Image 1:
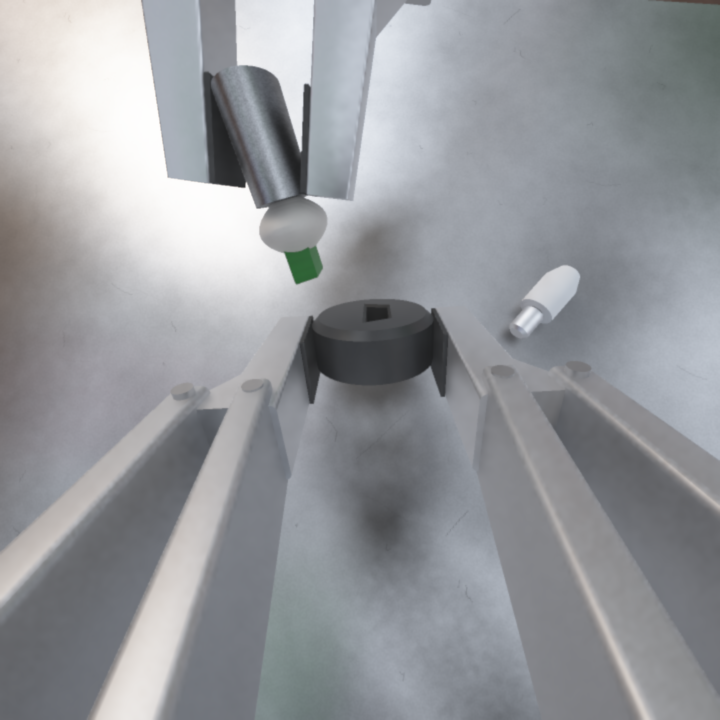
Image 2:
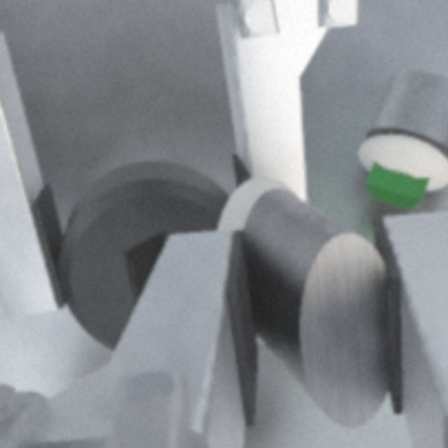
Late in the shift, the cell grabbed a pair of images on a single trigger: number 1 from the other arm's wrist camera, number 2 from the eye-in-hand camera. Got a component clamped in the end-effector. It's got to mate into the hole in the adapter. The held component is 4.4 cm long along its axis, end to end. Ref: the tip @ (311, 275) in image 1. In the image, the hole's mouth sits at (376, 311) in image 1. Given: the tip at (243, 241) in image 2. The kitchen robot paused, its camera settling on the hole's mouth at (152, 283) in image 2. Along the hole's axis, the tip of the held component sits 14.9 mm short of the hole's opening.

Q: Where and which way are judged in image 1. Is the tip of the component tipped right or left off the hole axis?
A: right
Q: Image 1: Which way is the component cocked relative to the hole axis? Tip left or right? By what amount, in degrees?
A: 12° right
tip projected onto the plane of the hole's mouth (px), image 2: (233, 214)
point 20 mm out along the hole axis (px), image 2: (155, 327)
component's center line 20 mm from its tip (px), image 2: (284, 277)
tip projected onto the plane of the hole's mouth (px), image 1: (317, 326)
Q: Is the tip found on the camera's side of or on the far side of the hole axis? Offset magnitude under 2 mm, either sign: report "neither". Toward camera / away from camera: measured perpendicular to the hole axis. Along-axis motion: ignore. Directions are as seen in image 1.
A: camera's side
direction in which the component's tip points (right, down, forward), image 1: [0.27, 0.87, 0.41]
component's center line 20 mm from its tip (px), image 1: (285, 199)
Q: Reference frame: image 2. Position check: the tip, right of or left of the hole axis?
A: right
